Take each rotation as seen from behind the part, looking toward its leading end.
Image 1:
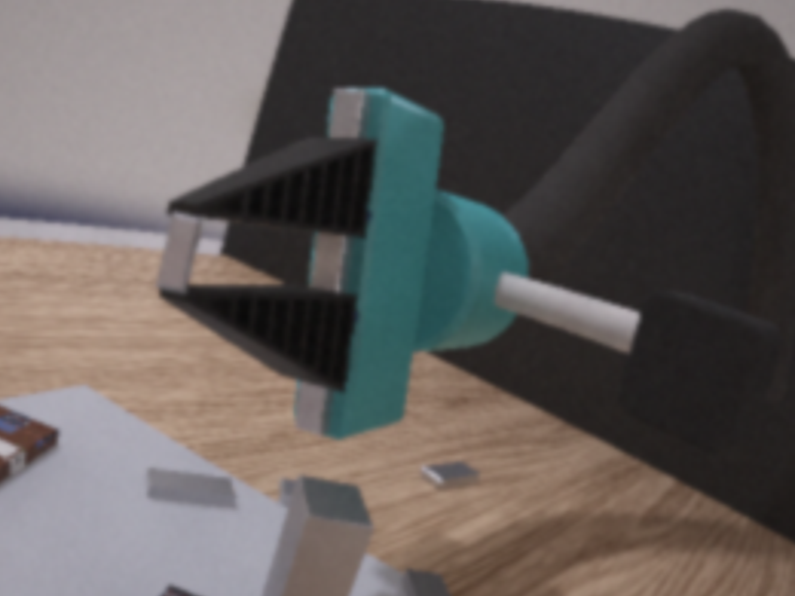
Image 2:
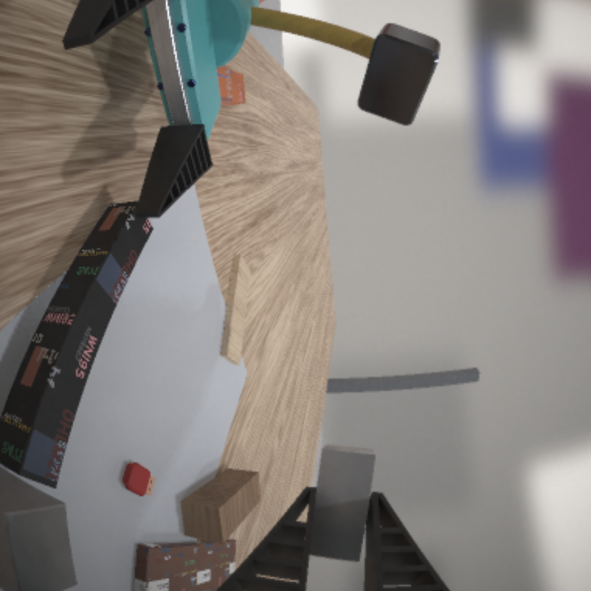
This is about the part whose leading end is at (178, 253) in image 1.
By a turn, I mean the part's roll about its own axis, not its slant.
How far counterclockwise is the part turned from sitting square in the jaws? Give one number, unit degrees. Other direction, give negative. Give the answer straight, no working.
8.0
